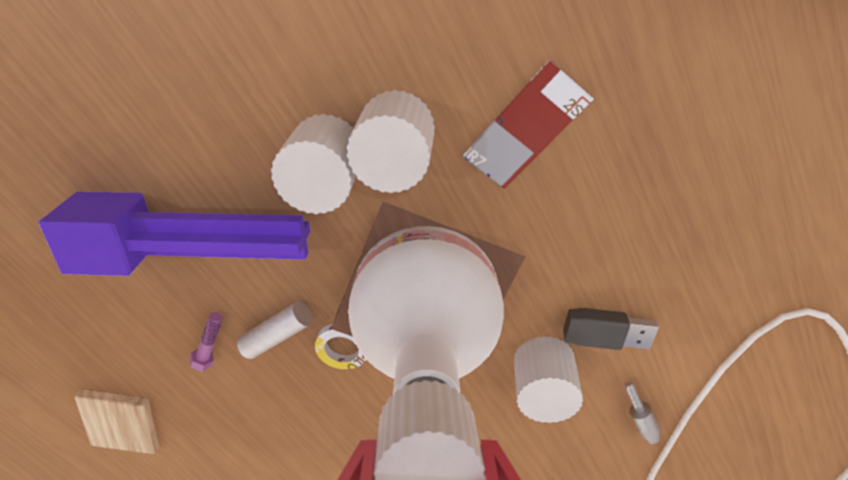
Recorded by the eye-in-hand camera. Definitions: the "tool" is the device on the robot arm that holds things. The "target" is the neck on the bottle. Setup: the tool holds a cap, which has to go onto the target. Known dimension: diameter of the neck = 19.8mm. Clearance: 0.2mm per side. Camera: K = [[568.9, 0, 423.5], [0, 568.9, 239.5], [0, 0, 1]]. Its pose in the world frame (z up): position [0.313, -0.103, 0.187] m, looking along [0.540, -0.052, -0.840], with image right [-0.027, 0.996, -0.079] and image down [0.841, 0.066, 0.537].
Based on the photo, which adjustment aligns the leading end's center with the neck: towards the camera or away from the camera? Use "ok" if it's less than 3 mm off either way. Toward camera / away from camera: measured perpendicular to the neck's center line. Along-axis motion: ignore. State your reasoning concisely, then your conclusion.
Leading end at (426, 423), neck at (426, 399)
Gap along the axis ≈ 10.7 mm
Pushed straight on, it lands at (426, 399)
Its miss has a component of 0.0 px towards the camera
Scale that way ≈ 2.85 px/mm
Offset = 0.0 / 2.85 = 0.0 mm
=> ok
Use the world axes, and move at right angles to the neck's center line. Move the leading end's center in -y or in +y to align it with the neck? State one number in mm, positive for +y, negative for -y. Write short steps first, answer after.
Move right ≈ 0.0 mm, along [-0.04, 1.00, -0.08]
Move away from the camera ≈ 0.0 mm, along [0.98, 0.05, 0.19]
y: 0.0 × 1.0 + 0.0 × 0.05 = 0.0 mm
=> 0.0
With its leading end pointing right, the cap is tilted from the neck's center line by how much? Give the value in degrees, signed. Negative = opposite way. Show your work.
Leading end at (426, 423)
20 mm back along its center line: (429, 470)
If it were straight, that would be at (427, 478)
The difference has a component of 1.9 px right
At about 4.16 px/mm, that's 1.9 / 4.16 = 0.5 mm
Its rear end leans asin(0.5 / 20) = 1° that way, so its leading end points left
=> -1
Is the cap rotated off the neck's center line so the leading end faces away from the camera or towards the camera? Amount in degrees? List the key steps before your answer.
If it were straight, the cap would be seen about 39° from end-on
It's seen about 32° from end-on
Its rear end leans 39 - 32 = 7° towards the camera, so its leading end points away from the camera
=> Away, 7 degrees
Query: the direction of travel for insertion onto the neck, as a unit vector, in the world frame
[0.20, -0.07, -0.98]
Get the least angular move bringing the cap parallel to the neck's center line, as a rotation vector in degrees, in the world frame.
[1, 7, 0]
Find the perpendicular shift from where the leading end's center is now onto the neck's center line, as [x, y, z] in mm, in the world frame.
[0.0, 0.0, 0.0]
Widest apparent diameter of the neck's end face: 68 px
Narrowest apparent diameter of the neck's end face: 56 px
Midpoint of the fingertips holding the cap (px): (428, 448)
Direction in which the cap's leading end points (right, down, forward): [-0.02, -0.24, 0.97]
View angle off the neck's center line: 37 degrees
